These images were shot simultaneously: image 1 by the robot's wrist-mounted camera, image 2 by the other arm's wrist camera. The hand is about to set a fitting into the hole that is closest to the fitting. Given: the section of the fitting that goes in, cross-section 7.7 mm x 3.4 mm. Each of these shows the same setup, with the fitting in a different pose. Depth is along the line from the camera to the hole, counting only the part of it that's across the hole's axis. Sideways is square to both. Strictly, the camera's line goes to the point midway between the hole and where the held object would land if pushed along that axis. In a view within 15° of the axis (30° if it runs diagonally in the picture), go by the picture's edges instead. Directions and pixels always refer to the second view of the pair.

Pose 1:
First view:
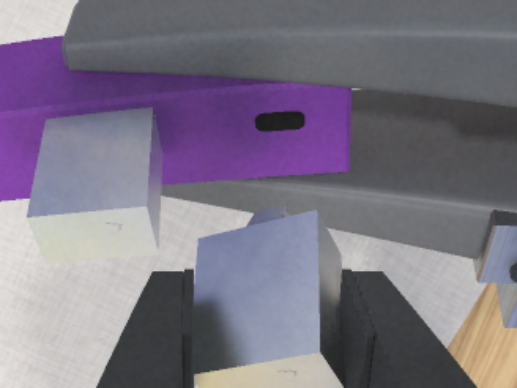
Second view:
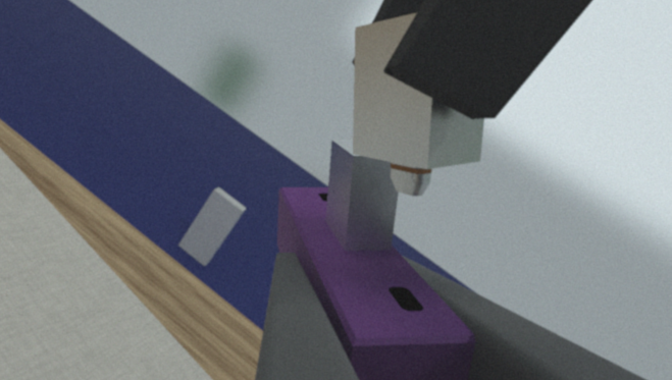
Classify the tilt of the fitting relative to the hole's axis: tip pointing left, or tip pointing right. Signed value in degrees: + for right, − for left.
4

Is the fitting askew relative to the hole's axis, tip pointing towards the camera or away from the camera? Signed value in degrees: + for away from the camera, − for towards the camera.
-2

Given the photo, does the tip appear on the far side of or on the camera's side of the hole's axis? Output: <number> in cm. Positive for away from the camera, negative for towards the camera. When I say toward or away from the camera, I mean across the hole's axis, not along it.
0.21
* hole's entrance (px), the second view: (405, 298)
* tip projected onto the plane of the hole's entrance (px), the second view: (395, 290)

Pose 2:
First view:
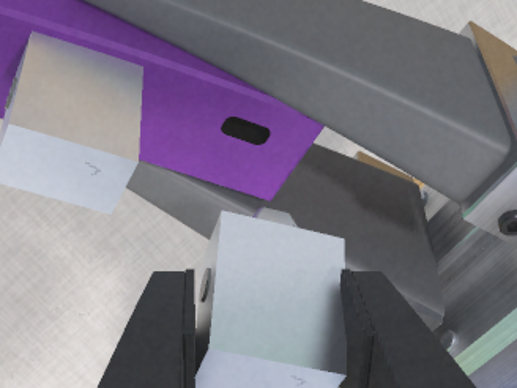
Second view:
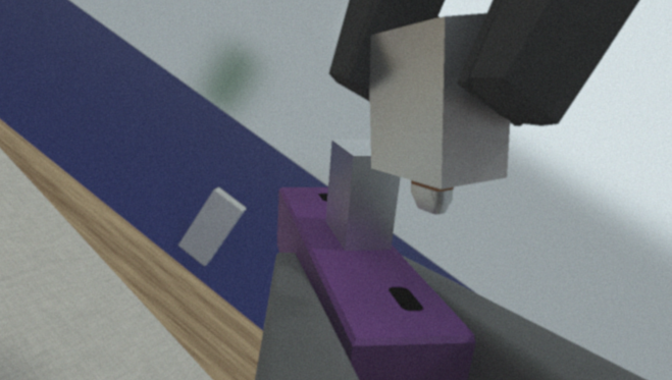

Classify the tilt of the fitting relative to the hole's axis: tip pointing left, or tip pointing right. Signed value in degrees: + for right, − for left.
7

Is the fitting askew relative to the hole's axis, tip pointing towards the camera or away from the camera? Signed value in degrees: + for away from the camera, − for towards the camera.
-1

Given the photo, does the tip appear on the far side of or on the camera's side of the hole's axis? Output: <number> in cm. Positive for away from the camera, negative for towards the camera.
-0.26
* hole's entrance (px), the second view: (405, 298)
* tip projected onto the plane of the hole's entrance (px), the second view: (415, 308)

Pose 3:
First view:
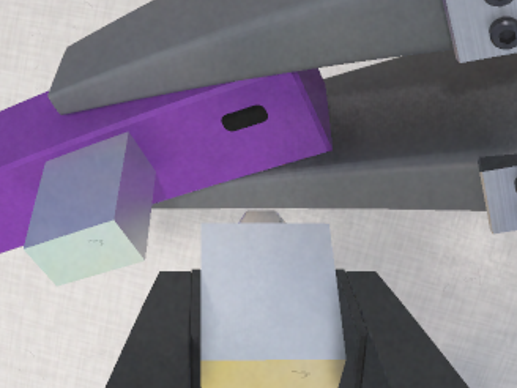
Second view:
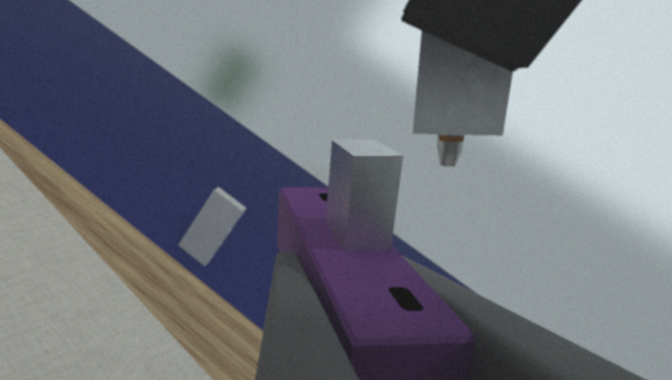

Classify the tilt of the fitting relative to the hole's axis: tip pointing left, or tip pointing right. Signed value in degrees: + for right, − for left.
2

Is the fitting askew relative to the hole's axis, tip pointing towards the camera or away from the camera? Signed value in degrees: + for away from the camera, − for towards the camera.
3

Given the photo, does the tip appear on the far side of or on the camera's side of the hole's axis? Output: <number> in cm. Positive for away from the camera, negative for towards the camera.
-0.24
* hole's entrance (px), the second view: (405, 298)
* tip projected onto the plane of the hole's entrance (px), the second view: (422, 309)

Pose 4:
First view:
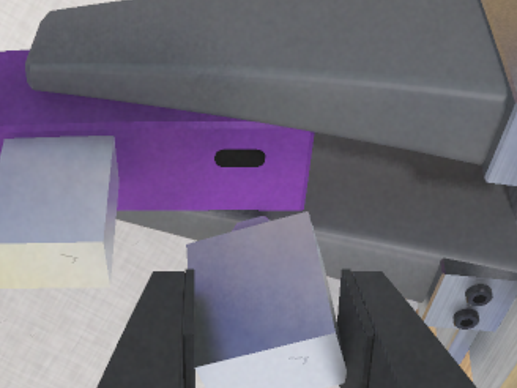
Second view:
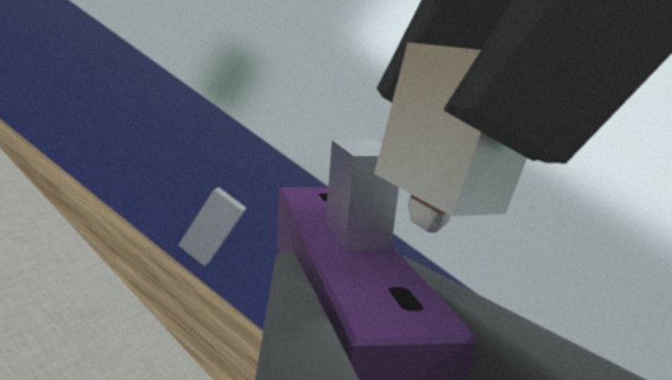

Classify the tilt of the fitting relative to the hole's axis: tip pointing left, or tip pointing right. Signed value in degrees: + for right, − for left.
-7

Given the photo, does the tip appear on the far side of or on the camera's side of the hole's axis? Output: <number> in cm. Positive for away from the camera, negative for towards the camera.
-0.09
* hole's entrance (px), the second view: (405, 298)
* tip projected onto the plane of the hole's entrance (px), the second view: (411, 302)
